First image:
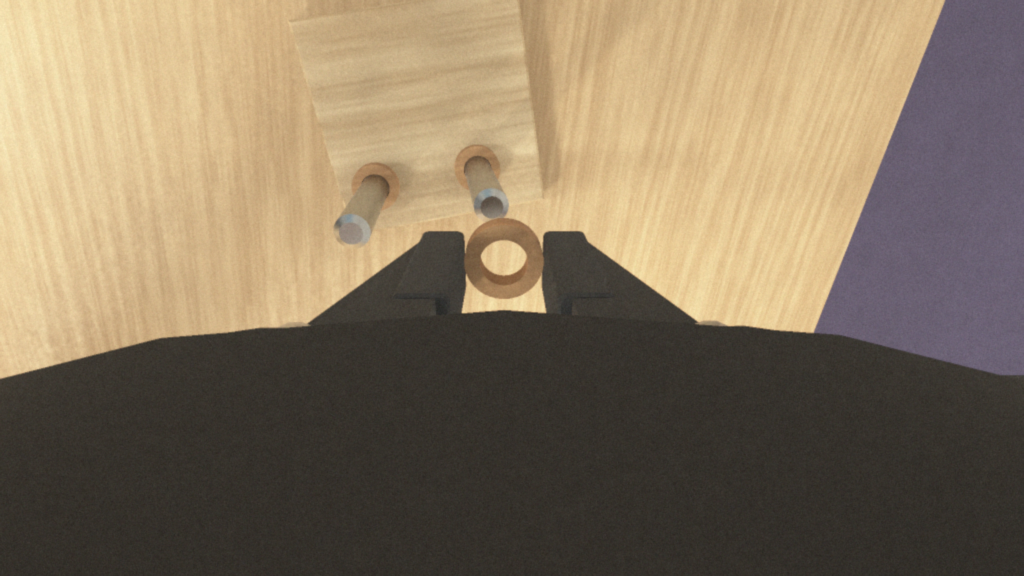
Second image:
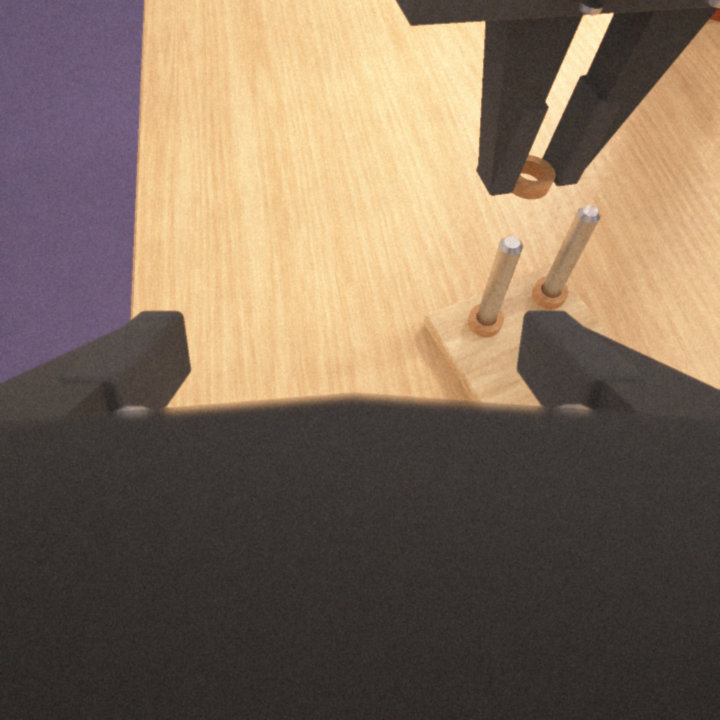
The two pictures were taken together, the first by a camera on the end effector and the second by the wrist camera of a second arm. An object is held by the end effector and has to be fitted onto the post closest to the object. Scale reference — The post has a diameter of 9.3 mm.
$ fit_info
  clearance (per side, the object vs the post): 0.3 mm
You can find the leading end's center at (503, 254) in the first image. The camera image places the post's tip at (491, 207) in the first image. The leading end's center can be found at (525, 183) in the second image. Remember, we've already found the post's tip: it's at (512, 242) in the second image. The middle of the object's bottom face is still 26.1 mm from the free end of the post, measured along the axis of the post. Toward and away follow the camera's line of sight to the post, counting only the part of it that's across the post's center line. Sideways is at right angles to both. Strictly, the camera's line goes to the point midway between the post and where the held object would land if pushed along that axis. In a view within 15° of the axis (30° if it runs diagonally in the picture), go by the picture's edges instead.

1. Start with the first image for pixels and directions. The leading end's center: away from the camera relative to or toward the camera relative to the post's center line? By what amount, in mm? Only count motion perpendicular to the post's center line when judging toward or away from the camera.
away, 3 mm
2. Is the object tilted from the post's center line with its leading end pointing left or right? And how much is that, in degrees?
right, 6°
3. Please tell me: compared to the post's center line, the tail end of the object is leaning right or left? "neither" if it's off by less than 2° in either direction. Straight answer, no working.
left
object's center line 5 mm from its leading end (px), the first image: (503, 262)
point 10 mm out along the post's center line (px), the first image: (496, 218)
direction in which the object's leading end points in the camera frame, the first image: [-0.02, -0.40, 0.91]
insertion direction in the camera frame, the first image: [-0.13, -0.40, 0.91]
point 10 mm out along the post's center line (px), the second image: (518, 223)
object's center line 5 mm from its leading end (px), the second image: (531, 171)
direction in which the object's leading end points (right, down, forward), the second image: [-0.09, 0.50, 0.86]
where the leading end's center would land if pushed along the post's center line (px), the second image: (508, 235)
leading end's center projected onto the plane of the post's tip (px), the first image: (492, 220)
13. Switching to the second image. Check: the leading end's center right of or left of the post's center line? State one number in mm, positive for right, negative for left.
-2
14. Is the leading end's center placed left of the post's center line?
yes
